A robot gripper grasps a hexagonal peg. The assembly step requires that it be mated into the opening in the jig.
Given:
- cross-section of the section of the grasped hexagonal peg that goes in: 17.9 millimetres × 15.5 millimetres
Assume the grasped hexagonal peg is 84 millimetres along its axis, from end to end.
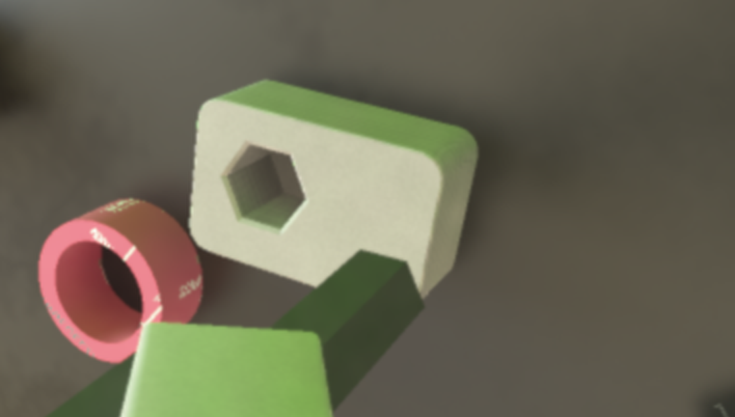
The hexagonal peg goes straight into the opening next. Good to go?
No. Roll the hexagonal peg 2 degrees clockwise, as seen from its tail end. Move the hexagonal peg 39 mm left and 6 mm up in the image. Then slide it straight in.
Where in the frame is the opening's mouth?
(263, 188)
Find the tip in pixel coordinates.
(378, 293)
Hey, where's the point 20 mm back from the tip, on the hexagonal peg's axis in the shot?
(333, 339)
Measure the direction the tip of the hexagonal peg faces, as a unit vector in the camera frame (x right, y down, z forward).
[0.48, -0.39, 0.79]
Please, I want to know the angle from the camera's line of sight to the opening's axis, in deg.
33 degrees
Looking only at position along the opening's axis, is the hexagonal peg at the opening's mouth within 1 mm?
no
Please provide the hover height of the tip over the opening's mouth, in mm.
29 mm
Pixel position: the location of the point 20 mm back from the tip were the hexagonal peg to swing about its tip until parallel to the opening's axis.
(331, 336)
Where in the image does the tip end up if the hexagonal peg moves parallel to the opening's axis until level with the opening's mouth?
(432, 243)
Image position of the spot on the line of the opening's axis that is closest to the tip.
(193, 227)
